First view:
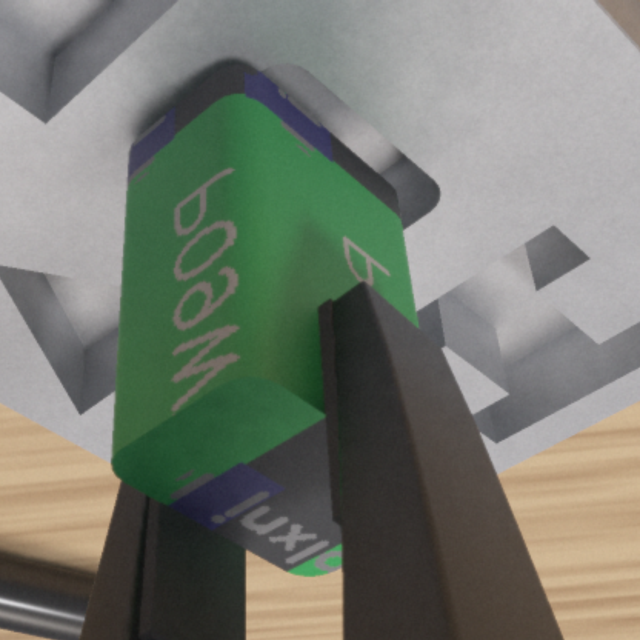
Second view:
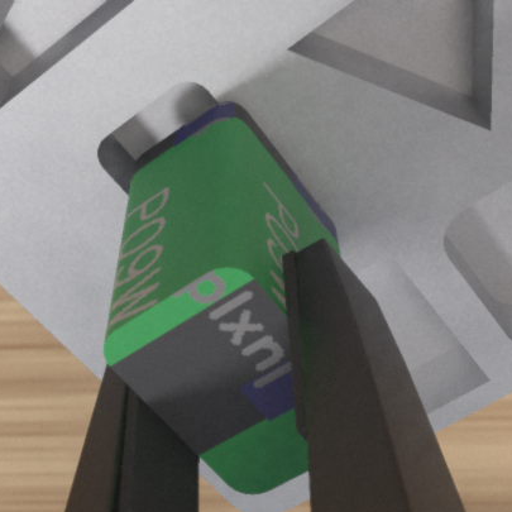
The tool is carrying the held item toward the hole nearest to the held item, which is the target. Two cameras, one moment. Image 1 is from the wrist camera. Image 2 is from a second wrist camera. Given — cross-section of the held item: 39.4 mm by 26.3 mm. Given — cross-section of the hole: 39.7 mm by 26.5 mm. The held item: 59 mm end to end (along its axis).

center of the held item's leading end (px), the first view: (265, 178)
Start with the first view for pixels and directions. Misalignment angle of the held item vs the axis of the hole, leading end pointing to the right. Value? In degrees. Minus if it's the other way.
0
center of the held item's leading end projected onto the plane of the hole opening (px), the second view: (236, 197)
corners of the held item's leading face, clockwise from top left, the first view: (115, 156), (238, 52), (410, 200), (288, 283)
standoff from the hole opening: 2.7 mm
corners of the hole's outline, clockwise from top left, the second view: (86, 150), (192, 71), (312, 218), (210, 284)
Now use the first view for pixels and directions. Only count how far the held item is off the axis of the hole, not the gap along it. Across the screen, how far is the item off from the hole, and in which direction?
7.0 mm to the left
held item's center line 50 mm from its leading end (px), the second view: (239, 354)
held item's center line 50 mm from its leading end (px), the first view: (279, 430)
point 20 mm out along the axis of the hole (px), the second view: (200, 235)
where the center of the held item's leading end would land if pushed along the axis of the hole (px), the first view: (265, 167)
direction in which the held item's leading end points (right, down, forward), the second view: [0.03, -0.56, 0.83]
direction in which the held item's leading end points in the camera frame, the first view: [-0.01, -0.75, 0.66]
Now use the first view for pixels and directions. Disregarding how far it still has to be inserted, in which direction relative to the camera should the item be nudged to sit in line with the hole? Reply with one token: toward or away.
away
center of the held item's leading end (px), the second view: (236, 203)
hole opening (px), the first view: (310, 176)
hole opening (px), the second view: (201, 185)
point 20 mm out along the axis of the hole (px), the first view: (317, 263)
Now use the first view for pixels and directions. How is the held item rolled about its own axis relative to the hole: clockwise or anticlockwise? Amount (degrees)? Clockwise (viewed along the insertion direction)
clockwise, 1 deg
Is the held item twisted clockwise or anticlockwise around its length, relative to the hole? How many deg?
clockwise, 1 deg
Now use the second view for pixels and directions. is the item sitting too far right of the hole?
yes
